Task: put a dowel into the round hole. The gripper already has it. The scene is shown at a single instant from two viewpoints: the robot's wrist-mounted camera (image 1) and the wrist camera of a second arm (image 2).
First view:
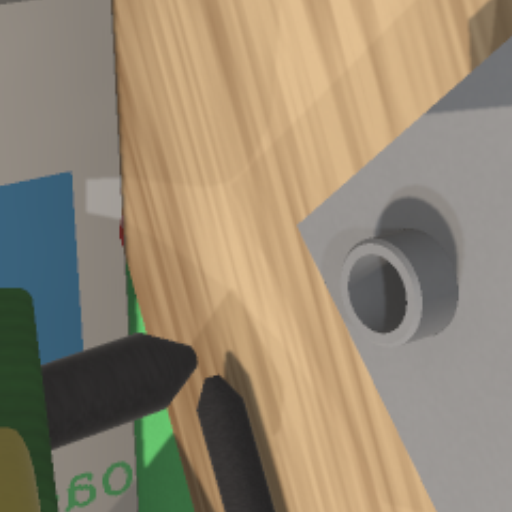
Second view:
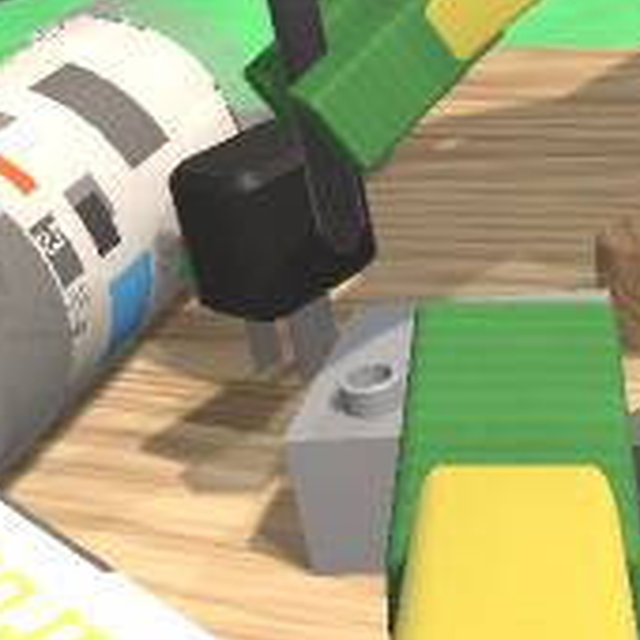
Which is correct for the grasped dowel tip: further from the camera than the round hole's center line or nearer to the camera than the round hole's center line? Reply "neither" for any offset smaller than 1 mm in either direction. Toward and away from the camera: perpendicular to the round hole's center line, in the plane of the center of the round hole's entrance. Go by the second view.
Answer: neither
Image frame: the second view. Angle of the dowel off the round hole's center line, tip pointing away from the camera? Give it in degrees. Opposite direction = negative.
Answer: +5.9
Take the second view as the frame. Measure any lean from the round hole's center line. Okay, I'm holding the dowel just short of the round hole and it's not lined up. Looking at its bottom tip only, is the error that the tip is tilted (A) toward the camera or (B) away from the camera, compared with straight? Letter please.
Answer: B
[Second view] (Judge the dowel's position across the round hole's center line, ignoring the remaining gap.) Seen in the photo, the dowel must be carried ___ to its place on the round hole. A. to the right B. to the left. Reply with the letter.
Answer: B
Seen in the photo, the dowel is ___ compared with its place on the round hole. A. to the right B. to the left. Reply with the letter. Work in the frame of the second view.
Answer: A
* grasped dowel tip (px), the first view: (190, 357)
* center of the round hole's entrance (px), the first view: (376, 294)
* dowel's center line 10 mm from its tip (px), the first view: (88, 392)
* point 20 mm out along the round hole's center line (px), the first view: (199, 344)
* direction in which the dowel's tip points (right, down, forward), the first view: [0.90, -0.29, 0.32]
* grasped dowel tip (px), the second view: (347, 250)
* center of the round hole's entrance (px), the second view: (368, 375)
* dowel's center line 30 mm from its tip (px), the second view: (306, 63)
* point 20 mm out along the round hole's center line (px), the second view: (343, 258)
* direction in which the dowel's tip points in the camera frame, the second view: [0.13, 0.83, 0.54]
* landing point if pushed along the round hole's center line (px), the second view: (373, 375)
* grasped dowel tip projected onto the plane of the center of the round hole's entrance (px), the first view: (380, 302)
